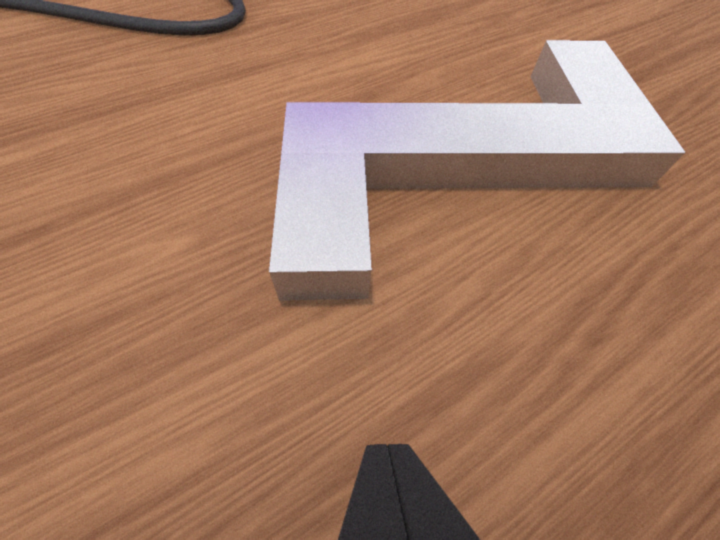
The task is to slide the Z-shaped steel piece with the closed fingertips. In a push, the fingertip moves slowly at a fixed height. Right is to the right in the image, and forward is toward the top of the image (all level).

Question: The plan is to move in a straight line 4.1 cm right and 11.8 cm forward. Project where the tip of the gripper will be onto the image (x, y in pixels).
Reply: (475, 134)

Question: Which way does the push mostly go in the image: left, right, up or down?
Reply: up

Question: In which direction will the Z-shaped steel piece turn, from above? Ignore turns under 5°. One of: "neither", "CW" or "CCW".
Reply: neither
